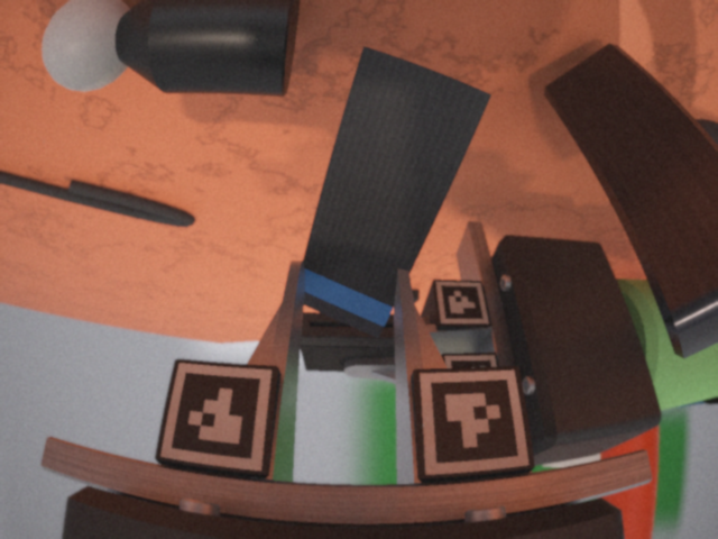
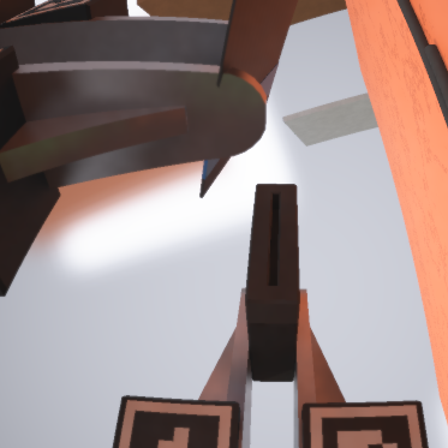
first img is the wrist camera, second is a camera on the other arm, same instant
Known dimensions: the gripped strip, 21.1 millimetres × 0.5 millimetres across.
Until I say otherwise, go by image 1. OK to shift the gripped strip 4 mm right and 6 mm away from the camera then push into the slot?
No. Swing the gripped strip's rear end 16° left and 13° towards the camera, pivoting on its leading end. Roll it 19° counterclockwise, as seen from its rear end. Then make that move, and slide it straight in.
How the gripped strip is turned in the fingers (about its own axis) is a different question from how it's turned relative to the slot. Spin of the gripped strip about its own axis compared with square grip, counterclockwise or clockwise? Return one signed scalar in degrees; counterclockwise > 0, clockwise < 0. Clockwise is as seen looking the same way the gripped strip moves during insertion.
-17
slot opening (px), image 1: (351, 324)
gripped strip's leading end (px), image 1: (335, 318)
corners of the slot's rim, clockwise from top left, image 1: (310, 321), (392, 323), (392, 327), (309, 325)
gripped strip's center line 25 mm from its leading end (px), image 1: (368, 228)
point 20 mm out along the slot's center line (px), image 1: (352, 279)
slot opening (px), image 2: (274, 232)
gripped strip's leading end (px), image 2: (235, 148)
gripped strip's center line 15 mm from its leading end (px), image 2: (254, 66)
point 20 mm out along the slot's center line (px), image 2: (275, 118)
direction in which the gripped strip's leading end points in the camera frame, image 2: [-0.25, 0.41, 0.88]
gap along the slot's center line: 13 mm
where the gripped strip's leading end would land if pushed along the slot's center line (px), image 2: (239, 217)
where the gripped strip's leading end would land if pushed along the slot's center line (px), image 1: (336, 344)
